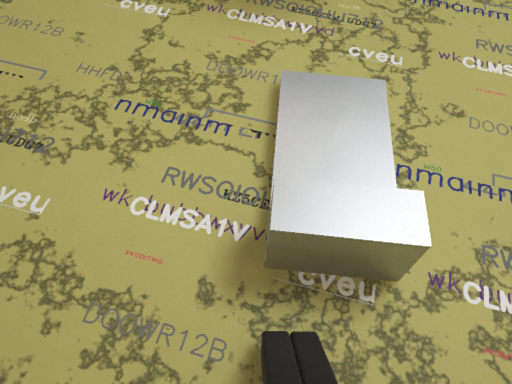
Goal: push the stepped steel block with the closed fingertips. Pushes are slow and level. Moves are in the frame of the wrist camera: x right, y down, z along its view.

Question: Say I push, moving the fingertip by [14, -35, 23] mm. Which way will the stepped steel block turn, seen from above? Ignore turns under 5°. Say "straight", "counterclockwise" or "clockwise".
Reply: straight

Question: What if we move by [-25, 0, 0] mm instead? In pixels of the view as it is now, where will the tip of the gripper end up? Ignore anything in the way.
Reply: [223, 346]

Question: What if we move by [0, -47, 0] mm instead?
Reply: [290, 221]
